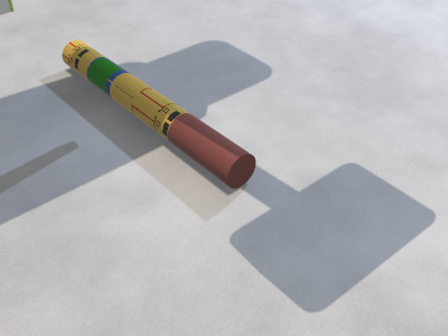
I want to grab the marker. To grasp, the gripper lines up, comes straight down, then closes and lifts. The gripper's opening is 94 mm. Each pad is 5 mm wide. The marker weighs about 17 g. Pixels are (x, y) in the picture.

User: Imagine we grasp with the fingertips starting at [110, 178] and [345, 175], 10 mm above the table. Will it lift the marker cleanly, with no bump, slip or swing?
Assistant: No.
